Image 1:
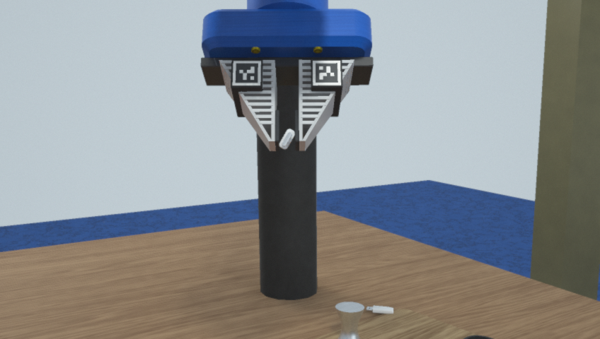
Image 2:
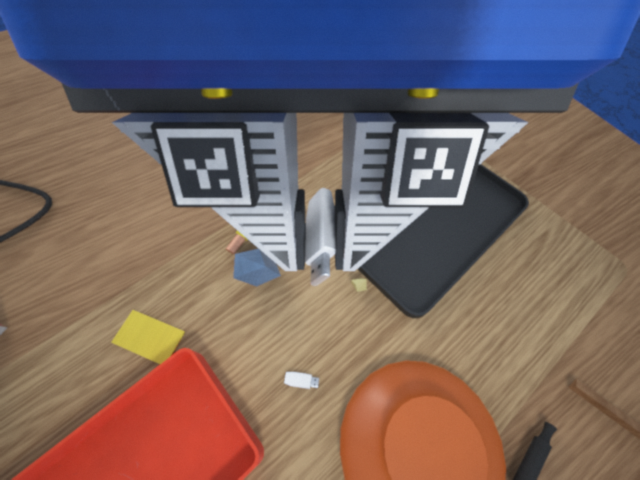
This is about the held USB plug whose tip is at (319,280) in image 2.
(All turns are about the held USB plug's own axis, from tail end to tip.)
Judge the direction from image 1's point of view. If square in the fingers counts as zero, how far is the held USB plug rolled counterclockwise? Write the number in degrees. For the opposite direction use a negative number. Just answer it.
-30
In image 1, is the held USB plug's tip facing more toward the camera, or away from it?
Toward
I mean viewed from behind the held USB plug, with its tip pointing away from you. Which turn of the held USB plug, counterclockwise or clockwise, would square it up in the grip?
Clockwise
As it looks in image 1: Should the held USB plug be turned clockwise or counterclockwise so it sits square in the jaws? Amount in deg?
30° counterclockwise
